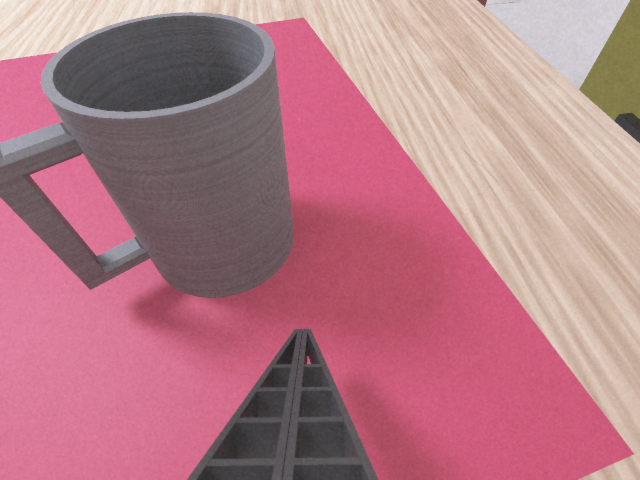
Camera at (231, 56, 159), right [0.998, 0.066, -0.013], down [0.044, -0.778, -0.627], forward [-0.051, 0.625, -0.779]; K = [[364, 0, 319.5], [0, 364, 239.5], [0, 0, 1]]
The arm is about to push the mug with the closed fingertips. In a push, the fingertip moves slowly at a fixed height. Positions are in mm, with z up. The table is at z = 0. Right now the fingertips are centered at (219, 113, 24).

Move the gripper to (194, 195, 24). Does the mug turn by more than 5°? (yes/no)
yes

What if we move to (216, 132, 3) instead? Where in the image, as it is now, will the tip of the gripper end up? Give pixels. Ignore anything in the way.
(302, 321)

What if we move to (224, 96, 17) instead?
(312, 391)
